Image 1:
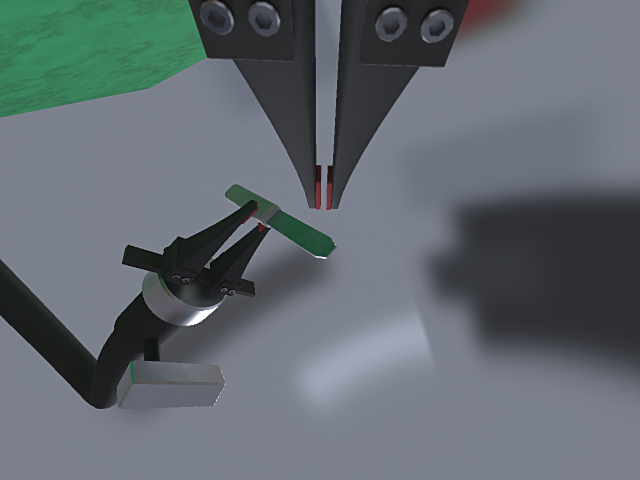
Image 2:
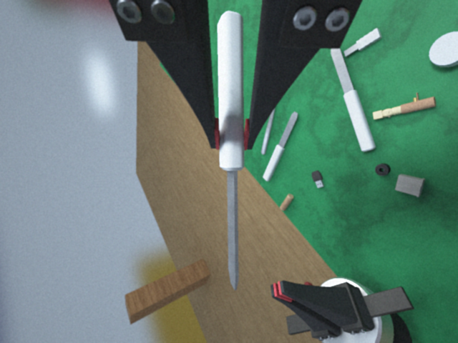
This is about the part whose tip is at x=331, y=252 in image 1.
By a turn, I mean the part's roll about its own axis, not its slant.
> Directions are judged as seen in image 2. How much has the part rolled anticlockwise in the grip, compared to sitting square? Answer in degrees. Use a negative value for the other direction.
18

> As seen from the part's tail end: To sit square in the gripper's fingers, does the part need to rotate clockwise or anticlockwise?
clockwise

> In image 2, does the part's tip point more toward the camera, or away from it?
away
